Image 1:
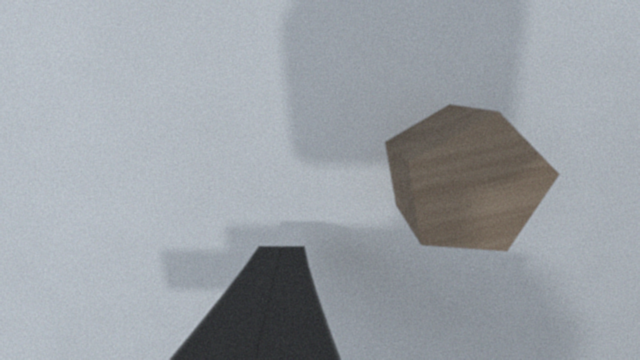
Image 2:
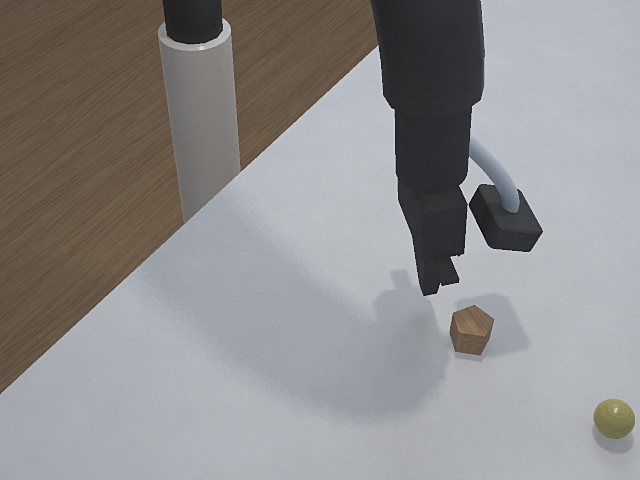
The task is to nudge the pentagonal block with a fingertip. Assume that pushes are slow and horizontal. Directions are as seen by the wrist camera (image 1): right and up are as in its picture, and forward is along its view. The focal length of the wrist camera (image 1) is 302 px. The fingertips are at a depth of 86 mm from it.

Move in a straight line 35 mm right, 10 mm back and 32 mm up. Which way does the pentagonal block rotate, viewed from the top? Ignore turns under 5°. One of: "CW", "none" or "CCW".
CW

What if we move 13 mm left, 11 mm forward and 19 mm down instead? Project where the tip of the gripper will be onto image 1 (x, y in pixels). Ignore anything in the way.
(248, 312)

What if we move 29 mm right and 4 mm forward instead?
(380, 258)

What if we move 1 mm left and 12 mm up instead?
(279, 219)
